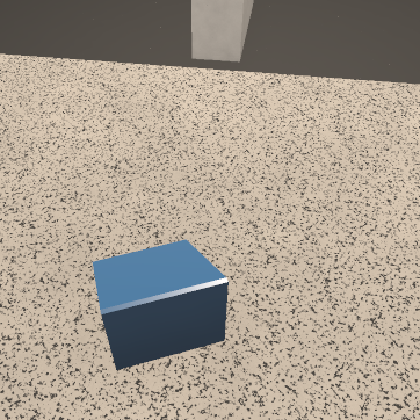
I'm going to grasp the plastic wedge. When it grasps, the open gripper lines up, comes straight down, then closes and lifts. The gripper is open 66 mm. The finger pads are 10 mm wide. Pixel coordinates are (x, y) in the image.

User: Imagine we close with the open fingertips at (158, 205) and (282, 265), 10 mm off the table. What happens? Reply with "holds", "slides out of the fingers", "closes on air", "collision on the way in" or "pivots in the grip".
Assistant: closes on air
